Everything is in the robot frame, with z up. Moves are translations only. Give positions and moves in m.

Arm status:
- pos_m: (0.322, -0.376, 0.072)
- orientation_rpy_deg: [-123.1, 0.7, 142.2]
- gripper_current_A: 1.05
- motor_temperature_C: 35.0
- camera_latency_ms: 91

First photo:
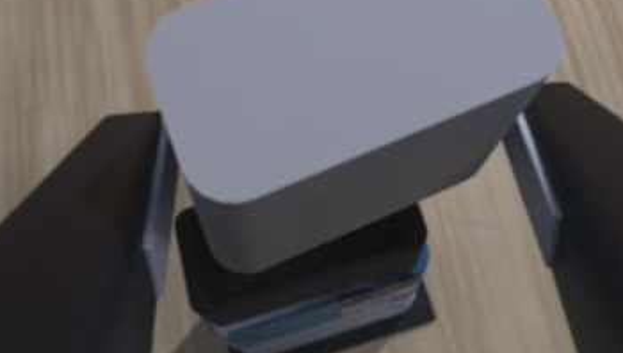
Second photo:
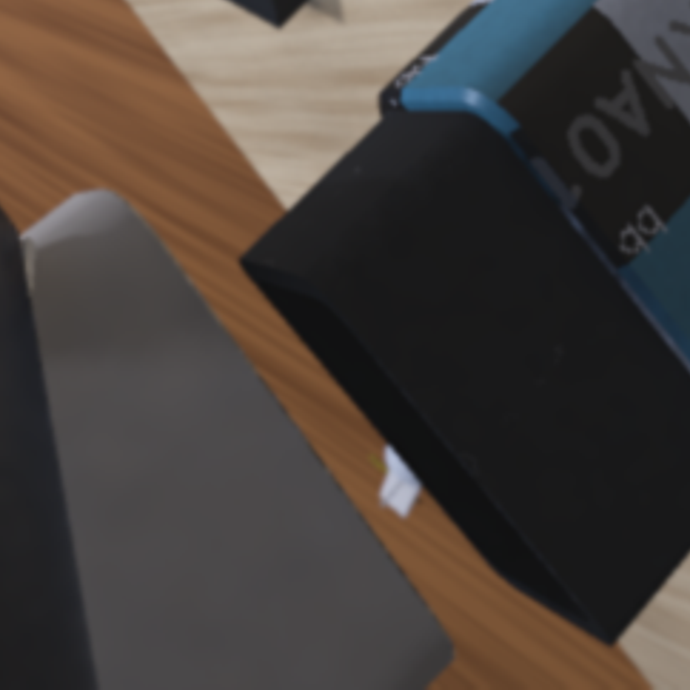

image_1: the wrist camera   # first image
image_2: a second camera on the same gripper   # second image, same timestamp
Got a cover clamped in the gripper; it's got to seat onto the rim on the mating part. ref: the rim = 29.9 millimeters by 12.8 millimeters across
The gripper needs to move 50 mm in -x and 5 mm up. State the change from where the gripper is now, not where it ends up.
(-0.050, 0.000, 0.005)
